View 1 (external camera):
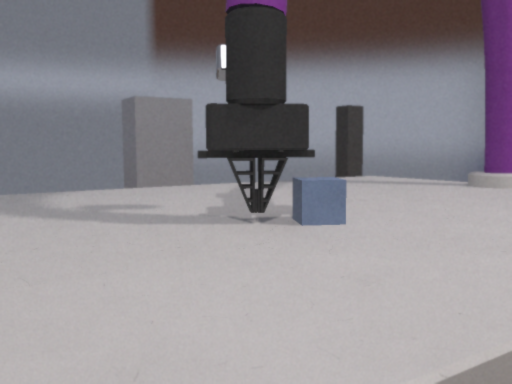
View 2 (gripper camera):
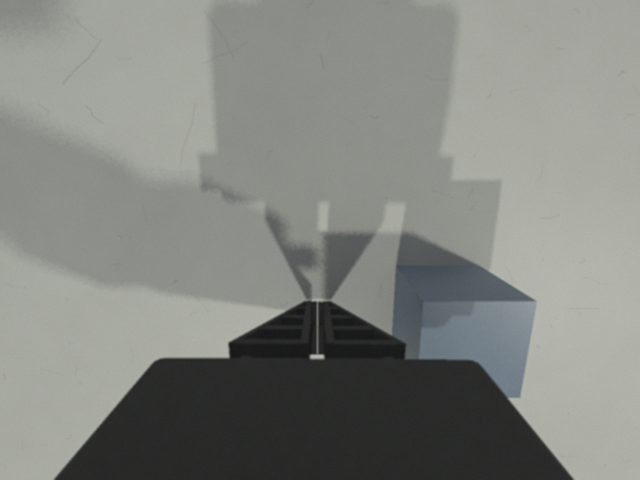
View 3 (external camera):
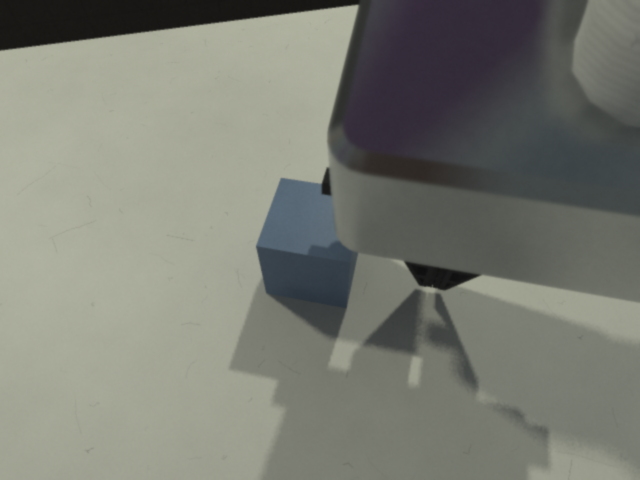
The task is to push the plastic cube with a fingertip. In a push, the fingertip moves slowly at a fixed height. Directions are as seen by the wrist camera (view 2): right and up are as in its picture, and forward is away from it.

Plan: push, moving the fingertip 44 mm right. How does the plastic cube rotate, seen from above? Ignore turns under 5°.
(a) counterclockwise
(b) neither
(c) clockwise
b
